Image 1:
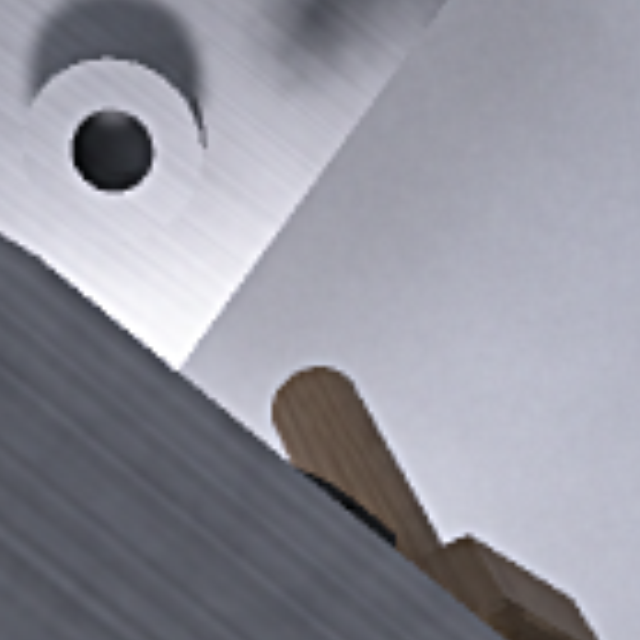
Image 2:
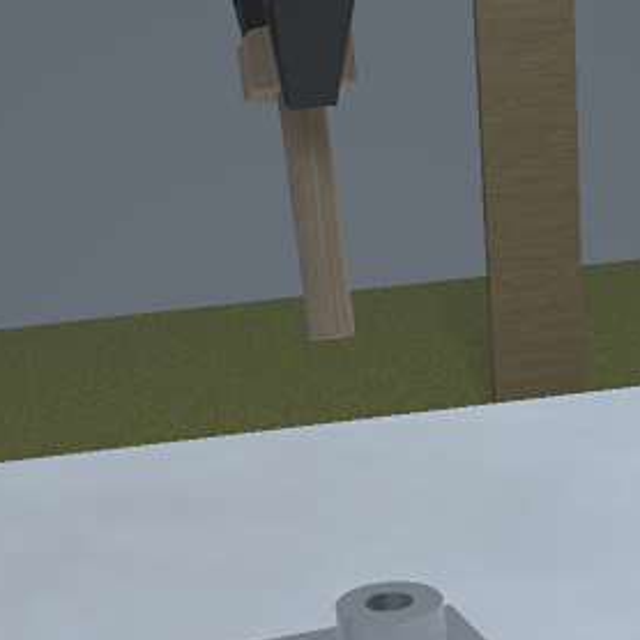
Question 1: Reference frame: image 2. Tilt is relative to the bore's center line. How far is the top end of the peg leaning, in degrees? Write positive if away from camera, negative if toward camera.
+15°

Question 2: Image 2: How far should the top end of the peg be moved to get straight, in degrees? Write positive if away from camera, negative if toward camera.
-15°

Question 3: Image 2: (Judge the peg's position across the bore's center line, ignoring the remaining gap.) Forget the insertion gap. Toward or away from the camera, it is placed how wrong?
Too far away from the camera

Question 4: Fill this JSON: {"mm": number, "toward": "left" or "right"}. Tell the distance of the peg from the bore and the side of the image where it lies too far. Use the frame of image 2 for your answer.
{"mm": 6.2, "toward": "left"}

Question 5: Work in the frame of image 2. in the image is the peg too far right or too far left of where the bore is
too far left

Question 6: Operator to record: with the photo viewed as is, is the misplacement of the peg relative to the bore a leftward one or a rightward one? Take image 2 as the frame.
Leftward

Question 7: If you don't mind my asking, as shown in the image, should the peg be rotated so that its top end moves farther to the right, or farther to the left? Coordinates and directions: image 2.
Its top end should move 3° farther to the right.
